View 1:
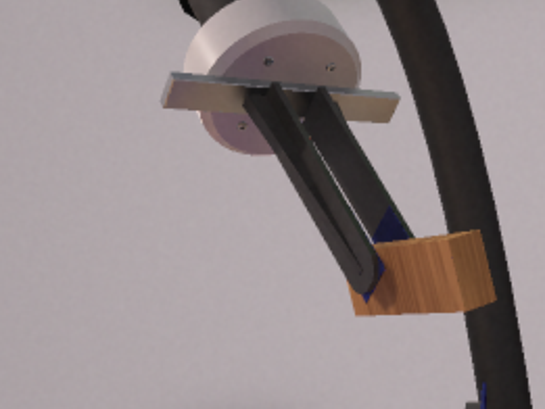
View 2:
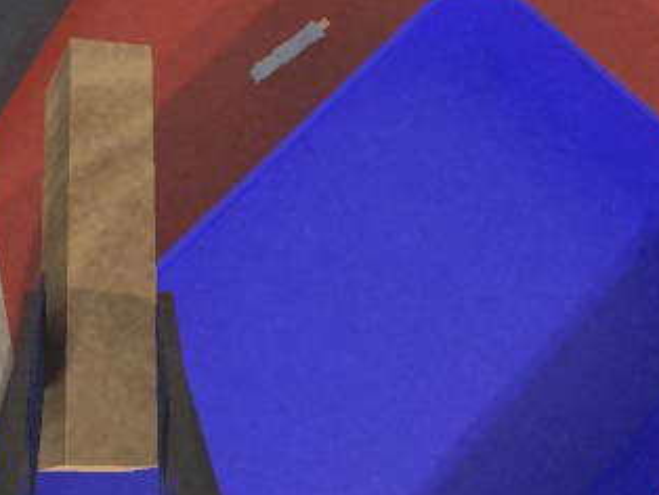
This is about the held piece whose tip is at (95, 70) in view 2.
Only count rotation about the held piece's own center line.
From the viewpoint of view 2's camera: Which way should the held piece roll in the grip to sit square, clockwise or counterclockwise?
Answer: Counterclockwise

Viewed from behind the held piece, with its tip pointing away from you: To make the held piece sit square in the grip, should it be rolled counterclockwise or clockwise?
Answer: Counterclockwise

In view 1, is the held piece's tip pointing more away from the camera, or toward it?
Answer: Toward

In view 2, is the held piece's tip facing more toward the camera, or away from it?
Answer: Away

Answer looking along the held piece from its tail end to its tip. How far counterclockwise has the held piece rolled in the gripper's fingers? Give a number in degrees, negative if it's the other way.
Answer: -13
